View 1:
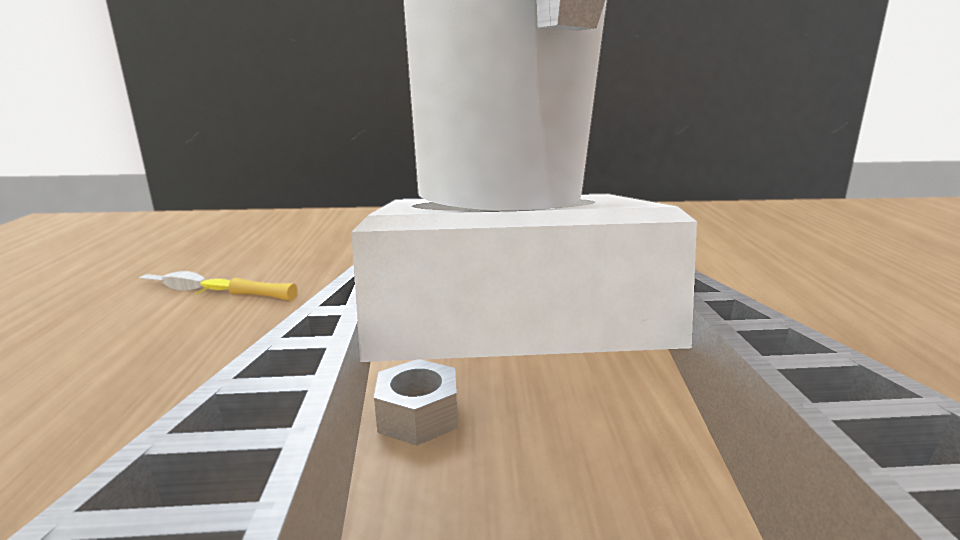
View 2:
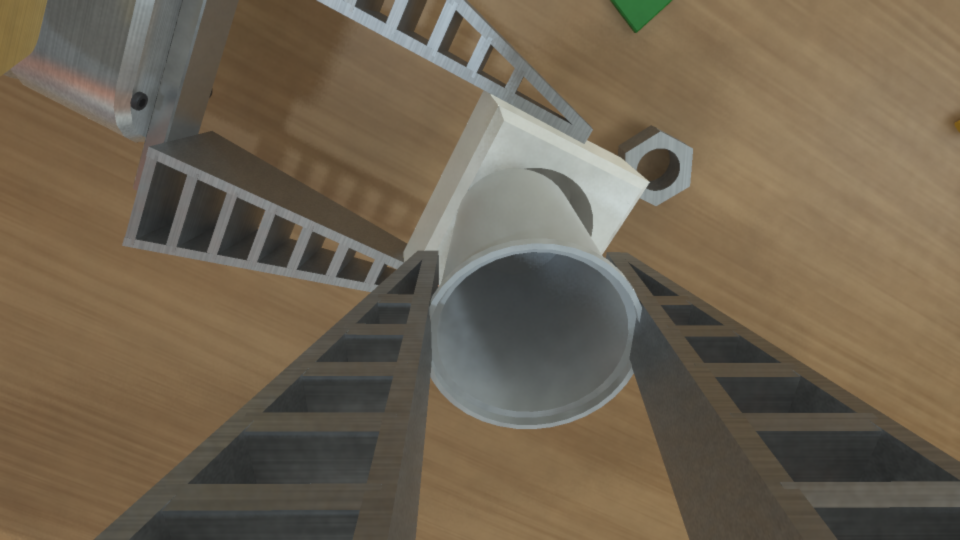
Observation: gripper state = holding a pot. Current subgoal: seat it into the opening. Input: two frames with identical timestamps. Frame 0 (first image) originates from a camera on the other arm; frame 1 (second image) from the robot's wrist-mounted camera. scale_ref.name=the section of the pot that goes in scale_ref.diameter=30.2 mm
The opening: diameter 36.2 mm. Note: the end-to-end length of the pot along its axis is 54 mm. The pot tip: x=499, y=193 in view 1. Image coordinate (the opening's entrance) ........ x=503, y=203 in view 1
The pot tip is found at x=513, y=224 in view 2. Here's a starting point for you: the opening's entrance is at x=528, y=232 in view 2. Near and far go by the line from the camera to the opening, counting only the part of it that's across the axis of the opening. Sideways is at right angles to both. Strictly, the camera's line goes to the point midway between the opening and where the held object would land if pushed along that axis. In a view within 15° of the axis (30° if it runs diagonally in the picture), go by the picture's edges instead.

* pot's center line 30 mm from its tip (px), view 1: x=504, y=19
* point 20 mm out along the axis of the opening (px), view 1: x=501, y=99
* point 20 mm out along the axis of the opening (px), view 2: x=547, y=268
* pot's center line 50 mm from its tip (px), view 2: x=531, y=332
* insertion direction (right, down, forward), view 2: [-0.16, -0.48, 0.86]
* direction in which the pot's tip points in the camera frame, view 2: [-0.02, -0.46, 0.89]
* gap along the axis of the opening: 2.3 mm
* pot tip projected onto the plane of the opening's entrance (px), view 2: x=512, y=220
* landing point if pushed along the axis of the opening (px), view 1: x=499, y=205
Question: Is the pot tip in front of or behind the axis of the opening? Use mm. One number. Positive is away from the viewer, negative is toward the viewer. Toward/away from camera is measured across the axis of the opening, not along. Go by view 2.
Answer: -5.3
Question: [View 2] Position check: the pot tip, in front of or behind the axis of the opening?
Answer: in front
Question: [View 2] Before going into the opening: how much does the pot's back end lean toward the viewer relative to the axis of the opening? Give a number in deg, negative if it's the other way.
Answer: 5
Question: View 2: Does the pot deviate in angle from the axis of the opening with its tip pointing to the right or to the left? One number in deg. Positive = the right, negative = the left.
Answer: 6
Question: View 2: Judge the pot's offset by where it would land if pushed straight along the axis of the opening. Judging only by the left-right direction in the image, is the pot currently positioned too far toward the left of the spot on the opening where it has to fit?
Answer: Yes
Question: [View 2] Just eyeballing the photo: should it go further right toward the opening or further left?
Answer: It should go further right.
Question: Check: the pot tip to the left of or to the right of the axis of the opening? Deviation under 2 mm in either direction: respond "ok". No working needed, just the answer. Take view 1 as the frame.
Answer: ok
